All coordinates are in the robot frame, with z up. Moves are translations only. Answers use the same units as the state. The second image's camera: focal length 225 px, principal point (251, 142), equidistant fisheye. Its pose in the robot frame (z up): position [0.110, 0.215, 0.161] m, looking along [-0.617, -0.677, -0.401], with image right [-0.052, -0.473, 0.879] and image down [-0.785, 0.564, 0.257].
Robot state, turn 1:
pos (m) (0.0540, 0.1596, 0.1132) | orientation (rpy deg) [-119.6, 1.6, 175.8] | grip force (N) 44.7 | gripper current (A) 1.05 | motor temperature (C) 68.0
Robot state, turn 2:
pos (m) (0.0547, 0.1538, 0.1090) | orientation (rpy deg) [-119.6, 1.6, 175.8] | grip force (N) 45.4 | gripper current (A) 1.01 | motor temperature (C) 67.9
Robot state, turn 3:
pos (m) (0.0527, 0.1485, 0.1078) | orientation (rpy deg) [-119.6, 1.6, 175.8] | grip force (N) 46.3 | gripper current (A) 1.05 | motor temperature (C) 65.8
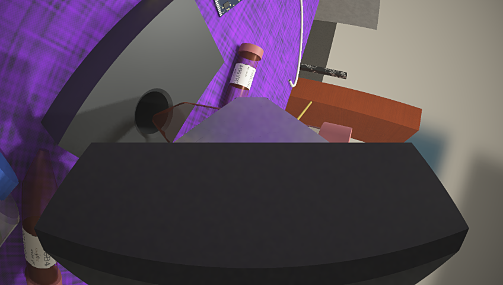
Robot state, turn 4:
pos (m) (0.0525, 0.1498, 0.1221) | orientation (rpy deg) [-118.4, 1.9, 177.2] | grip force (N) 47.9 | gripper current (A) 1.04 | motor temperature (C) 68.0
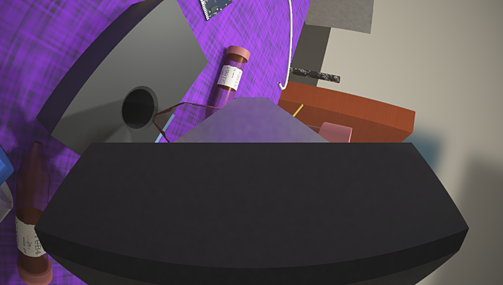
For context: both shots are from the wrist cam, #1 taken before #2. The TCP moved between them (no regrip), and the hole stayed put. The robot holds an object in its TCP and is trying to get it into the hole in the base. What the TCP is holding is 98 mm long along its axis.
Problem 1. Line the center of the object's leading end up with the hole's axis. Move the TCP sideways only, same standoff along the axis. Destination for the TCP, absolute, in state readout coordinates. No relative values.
(0.0550, 0.1487, 0.1221)
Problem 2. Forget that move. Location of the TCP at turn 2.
(0.0547, 0.1538, 0.1090)
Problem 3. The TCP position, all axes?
(0.0525, 0.1498, 0.1221)
